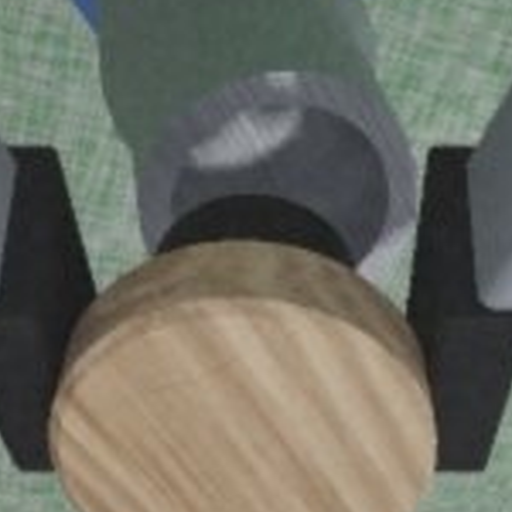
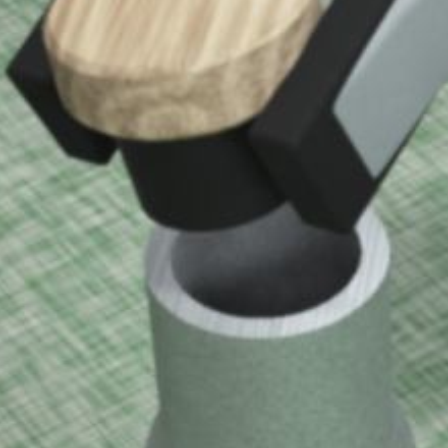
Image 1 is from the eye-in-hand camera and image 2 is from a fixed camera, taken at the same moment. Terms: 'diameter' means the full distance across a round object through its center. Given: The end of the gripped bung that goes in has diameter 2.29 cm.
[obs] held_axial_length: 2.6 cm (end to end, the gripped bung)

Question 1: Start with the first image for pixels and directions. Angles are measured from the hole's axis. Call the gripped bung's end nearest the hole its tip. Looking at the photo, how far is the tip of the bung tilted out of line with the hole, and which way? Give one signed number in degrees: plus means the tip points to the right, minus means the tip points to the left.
9°

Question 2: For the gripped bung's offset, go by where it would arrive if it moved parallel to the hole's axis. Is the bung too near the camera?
No

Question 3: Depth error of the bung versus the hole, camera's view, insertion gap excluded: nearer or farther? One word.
farther

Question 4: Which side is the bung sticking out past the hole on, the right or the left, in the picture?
left

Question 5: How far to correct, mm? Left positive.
-4.8 mm
